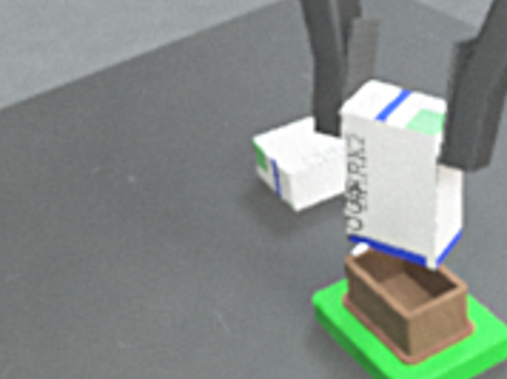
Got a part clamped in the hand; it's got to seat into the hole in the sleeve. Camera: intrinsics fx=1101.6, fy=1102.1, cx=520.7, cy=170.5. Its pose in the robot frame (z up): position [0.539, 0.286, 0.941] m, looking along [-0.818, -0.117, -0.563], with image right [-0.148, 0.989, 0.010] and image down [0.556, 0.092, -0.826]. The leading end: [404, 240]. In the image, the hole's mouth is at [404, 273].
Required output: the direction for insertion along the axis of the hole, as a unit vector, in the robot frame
[0.00, 0.00, -1.00]
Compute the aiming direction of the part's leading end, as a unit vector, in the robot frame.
[-0.01, -0.04, -1.00]
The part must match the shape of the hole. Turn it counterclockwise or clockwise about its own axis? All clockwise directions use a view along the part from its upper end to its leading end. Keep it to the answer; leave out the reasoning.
clockwise
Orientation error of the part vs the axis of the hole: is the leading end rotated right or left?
left
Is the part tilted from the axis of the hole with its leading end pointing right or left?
left
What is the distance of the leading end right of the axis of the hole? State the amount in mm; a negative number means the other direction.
0
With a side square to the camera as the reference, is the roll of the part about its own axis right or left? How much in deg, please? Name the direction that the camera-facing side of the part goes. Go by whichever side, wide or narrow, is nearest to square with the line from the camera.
left, 29 degrees
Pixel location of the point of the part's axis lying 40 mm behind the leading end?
[402, 130]
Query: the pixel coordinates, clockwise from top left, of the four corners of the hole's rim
[351, 259], [401, 236], [460, 286], [408, 312]
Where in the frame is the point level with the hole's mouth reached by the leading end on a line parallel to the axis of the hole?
[406, 271]
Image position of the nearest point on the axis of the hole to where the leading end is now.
[402, 242]
